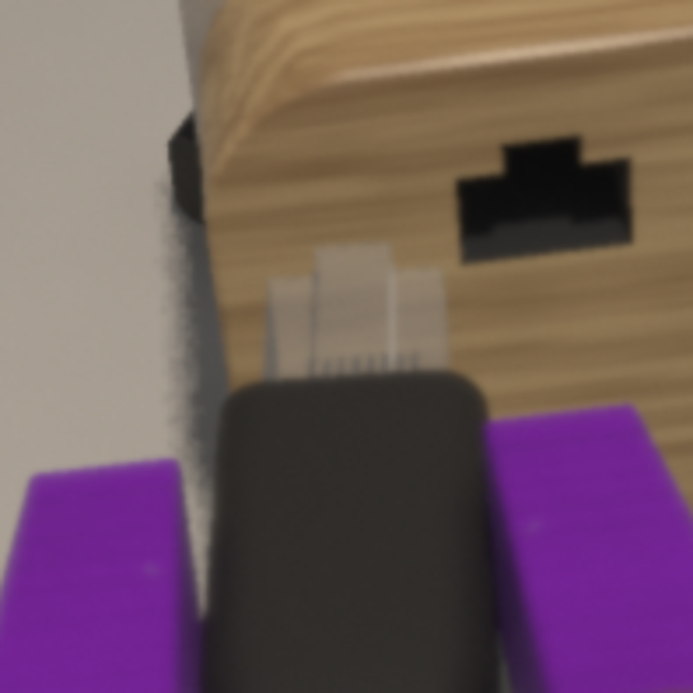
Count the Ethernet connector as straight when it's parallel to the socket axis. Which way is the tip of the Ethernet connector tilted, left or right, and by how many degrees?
Right, 5 degrees

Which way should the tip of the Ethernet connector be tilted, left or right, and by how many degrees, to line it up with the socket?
Left, 5 degrees

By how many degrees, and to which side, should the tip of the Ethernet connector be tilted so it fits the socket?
5° to the left

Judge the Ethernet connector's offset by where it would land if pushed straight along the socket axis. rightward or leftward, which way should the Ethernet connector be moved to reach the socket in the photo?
rightward
